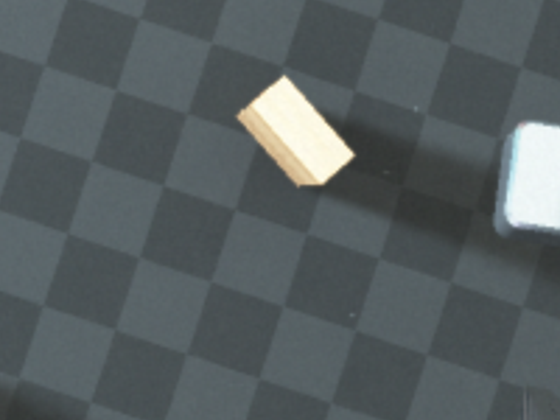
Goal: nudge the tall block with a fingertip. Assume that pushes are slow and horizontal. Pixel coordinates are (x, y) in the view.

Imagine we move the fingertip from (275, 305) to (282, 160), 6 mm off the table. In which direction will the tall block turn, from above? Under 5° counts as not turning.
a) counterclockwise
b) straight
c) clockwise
a
